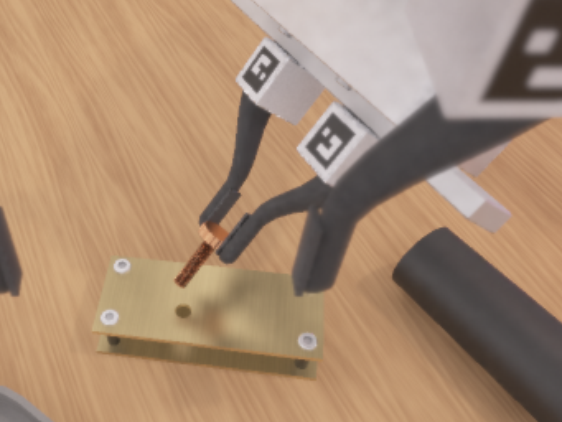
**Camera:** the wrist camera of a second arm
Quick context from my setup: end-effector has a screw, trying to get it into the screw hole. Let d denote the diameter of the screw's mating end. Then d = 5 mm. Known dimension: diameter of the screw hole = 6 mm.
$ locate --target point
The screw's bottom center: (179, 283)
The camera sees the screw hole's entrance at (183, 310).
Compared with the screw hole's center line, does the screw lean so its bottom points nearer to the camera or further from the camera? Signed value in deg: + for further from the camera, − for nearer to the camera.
-23.4
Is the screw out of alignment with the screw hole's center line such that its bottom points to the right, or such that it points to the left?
Left
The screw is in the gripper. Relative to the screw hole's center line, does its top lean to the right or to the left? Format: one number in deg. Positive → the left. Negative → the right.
-34.8
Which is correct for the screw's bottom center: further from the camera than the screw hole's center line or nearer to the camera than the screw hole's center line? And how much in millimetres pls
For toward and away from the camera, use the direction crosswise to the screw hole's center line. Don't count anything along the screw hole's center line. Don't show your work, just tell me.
3.9 mm further
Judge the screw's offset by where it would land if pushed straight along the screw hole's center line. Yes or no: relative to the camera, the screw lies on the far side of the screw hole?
Yes
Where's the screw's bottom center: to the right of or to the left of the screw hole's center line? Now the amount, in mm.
1.1 mm left
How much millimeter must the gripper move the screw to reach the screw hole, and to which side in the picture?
1.1 mm to the right
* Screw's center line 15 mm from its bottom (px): (204, 252)
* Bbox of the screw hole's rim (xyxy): [174, 303, 191, 317]
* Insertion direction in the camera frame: [0.04, 0.60, 0.80]
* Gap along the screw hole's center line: 11.5 mm
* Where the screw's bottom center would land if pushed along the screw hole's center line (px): (179, 301)
